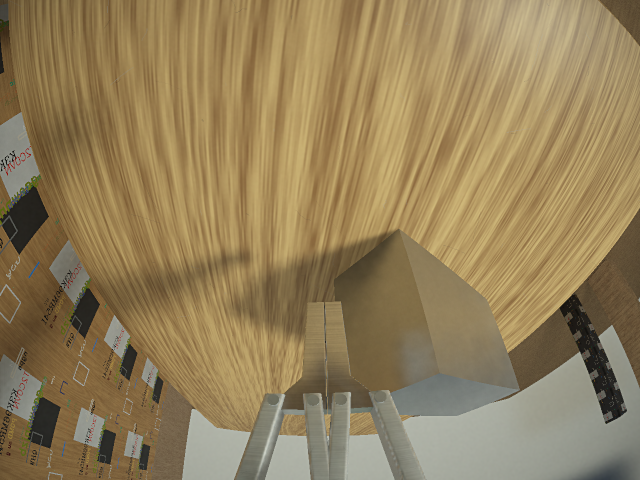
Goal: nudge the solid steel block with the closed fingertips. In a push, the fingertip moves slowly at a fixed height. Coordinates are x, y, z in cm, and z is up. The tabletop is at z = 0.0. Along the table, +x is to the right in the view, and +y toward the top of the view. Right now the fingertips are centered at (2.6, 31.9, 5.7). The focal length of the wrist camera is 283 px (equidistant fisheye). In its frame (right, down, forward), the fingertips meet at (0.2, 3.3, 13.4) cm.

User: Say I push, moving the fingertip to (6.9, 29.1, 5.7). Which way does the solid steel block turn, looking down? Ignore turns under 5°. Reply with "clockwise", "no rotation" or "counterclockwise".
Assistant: no rotation

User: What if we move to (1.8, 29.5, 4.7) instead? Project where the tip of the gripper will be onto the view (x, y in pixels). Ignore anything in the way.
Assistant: (309, 317)

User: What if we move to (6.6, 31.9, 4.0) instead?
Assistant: (397, 279)

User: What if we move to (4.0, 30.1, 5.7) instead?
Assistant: (350, 325)
